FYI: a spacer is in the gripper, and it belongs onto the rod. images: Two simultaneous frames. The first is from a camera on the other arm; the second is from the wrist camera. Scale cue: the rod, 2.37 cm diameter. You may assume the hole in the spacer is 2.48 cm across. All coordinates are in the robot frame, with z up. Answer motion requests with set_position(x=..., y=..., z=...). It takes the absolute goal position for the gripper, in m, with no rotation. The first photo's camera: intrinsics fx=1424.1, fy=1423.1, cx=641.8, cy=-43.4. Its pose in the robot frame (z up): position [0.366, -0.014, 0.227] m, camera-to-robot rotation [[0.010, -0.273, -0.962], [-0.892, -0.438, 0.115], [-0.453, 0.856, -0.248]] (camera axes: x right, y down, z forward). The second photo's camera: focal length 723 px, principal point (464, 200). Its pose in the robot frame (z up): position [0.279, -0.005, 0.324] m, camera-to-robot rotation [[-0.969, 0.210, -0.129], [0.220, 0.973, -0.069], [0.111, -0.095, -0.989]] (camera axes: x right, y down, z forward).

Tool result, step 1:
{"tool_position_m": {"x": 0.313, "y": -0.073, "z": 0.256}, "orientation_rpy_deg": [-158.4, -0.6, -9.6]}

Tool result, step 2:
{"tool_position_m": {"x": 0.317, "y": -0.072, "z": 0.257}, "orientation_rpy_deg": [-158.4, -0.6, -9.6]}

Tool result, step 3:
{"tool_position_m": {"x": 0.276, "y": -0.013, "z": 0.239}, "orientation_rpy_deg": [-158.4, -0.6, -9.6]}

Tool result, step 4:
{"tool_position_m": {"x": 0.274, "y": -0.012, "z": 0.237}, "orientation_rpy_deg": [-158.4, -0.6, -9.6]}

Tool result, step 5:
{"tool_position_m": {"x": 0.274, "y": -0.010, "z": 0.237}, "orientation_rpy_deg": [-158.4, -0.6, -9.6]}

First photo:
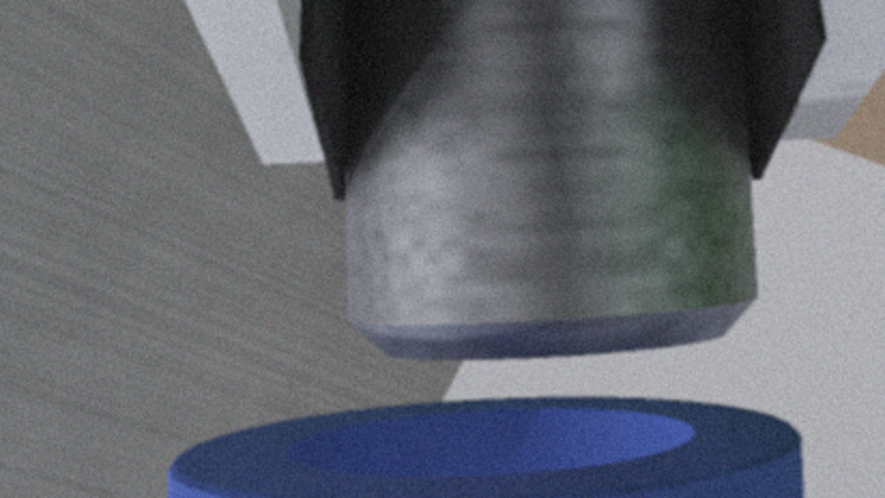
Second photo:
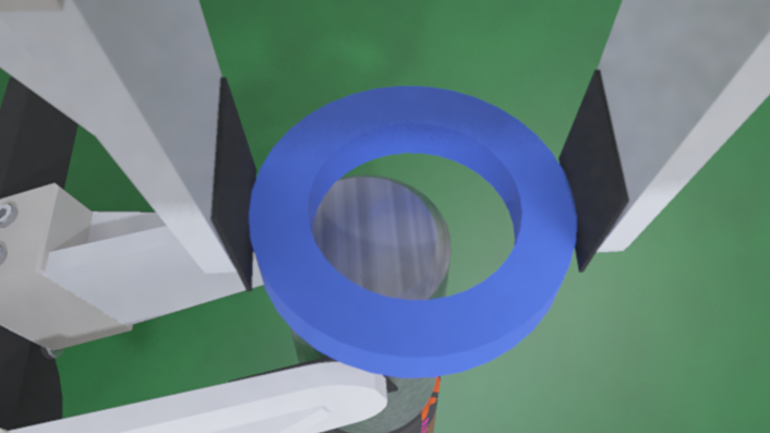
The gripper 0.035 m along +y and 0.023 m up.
set_position(x=0.274, y=0.025, z=0.260)
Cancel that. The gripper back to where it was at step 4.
set_position(x=0.274, y=-0.012, z=0.237)
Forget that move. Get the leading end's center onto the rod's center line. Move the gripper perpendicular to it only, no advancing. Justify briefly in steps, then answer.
Now at {"x": 0.274, "y": -0.010, "z": 0.237}
Move by {"x": 0.006, "y": -0.004, "z": -0.002}
x: 0.274 + 0.006 = 0.280
y: -0.010 - 0.004 = -0.014
z: 0.237 - 0.002 = 0.235
Answer: set_position(x=0.280, y=-0.014, z=0.235)
